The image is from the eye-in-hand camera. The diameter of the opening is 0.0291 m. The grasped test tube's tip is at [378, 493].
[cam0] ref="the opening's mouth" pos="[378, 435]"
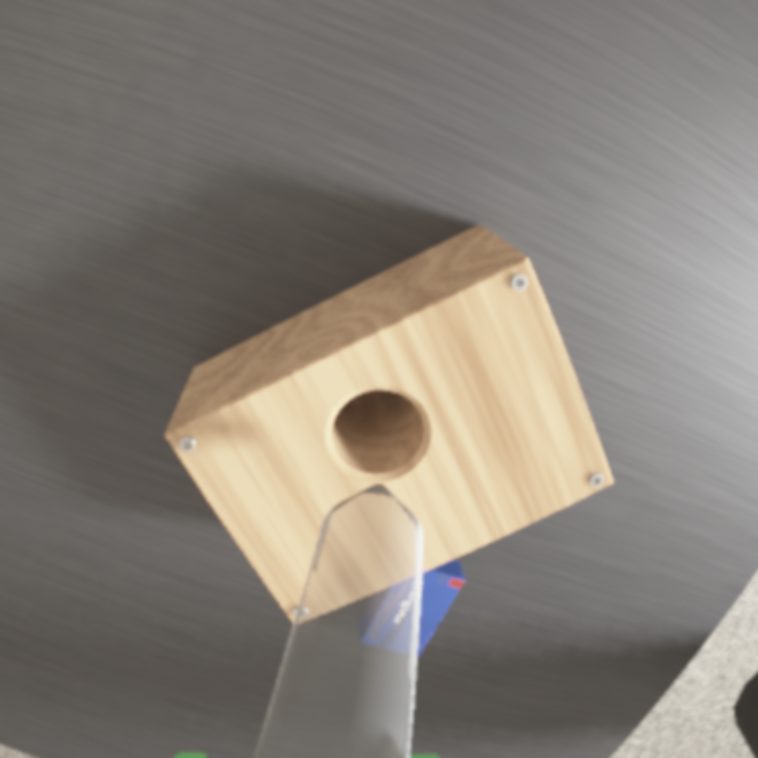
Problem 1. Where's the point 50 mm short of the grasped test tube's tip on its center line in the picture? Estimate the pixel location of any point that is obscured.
[360, 602]
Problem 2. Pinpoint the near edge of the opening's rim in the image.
[370, 392]
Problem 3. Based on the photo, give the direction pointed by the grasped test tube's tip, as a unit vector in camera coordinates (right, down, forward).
[0.16, -0.35, 0.92]
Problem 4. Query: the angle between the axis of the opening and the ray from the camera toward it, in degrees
26°
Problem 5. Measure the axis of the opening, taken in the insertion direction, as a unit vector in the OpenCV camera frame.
[0.00, -0.36, 0.93]
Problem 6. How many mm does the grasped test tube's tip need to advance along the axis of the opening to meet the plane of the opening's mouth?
25 mm
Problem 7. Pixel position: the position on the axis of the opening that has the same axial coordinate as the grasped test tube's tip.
[385, 473]
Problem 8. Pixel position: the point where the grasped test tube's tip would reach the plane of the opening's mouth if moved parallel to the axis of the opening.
[372, 454]
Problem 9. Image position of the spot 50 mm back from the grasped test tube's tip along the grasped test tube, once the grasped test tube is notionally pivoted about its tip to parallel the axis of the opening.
[396, 604]
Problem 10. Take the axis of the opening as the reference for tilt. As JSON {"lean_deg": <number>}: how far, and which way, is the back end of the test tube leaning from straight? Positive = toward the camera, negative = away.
{"lean_deg": 2}
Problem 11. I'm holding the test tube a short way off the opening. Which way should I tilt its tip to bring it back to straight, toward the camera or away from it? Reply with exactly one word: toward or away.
toward
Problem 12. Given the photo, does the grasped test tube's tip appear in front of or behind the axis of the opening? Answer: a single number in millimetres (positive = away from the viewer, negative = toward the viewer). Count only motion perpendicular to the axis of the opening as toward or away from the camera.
6
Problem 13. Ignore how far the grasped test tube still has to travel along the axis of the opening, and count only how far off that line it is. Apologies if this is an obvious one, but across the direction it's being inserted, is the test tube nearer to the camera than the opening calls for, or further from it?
further
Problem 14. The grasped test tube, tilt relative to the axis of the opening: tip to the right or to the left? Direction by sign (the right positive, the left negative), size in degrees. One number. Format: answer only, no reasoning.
9
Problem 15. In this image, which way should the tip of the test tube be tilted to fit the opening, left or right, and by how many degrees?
Left, 9 degrees
